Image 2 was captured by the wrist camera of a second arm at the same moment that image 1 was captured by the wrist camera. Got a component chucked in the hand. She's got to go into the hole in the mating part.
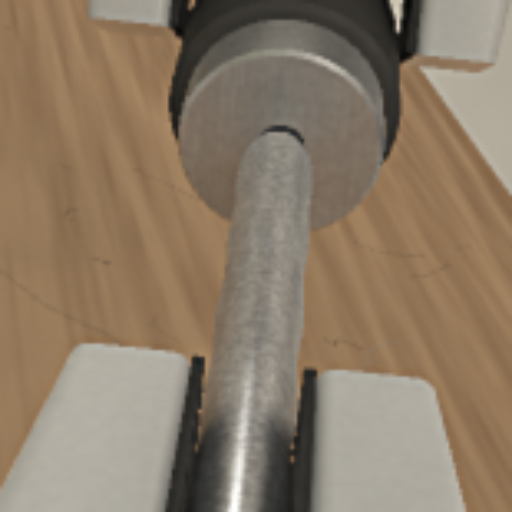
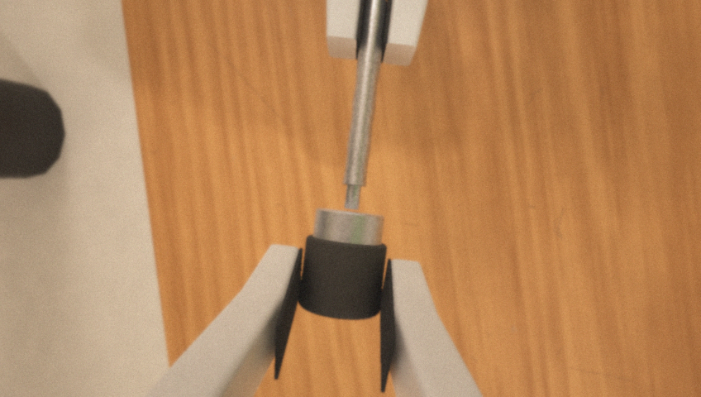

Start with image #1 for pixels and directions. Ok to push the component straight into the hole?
Yes. It's lined up and straight, so guide it straight in.

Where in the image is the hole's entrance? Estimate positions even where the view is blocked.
(280, 146)

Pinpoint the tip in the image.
(278, 150)

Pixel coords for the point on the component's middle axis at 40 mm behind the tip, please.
(245, 442)

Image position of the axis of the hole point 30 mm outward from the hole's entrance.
(258, 345)

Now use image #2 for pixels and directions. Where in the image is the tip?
(351, 209)

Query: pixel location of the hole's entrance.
(350, 211)

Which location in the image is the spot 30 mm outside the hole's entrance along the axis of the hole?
(364, 92)

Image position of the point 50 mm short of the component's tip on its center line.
(375, 10)

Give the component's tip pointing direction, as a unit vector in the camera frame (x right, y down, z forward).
[-0.12, 0.99, -0.02]

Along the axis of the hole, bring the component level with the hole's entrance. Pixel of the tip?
(351, 211)

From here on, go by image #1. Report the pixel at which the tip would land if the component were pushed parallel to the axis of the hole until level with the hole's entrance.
(278, 146)
